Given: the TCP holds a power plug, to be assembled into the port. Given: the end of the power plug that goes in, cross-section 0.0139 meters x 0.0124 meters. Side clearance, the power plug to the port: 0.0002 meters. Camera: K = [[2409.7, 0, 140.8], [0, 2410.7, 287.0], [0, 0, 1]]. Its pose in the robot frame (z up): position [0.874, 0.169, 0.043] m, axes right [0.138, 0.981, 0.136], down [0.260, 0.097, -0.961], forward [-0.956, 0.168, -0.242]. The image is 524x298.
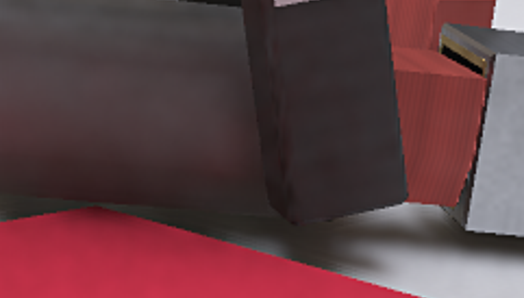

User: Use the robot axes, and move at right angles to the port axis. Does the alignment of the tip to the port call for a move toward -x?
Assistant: yes

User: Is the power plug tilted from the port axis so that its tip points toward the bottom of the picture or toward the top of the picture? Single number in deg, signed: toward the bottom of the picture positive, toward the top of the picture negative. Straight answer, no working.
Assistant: -1

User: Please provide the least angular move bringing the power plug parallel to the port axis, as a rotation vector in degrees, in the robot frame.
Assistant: [0, 0, -5]

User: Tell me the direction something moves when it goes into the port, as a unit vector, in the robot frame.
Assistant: [0.00, 1.00, 0.00]

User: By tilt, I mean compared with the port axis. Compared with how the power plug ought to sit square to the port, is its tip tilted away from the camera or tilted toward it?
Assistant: Away from the camera

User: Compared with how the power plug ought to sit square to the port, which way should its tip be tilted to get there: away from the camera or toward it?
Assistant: Toward it

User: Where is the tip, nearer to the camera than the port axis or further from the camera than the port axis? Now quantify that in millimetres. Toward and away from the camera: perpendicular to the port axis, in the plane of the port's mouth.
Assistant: nearer, 2.7 mm

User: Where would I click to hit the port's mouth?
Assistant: (451, 122)

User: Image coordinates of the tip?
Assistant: (451, 130)

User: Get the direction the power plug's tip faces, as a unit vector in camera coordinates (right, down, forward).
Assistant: [0.97, 0.07, 0.25]

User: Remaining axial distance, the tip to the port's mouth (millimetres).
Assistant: 0.7 mm

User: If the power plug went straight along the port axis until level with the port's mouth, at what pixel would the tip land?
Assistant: (458, 131)

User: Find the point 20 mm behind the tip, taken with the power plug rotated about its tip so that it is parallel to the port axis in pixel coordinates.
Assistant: (242, 106)
